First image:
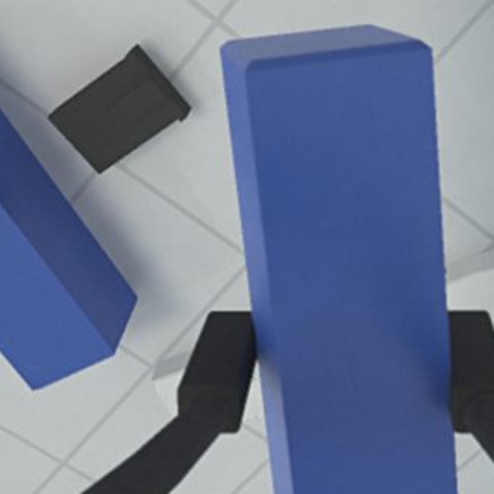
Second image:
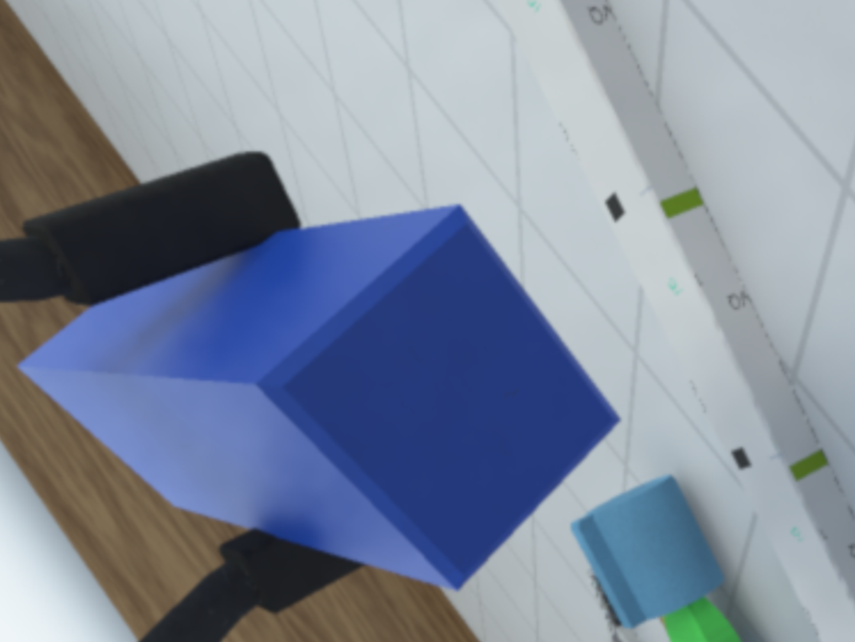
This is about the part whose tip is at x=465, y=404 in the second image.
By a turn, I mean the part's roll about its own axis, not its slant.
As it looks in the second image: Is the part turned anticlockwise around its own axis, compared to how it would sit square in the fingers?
Yes
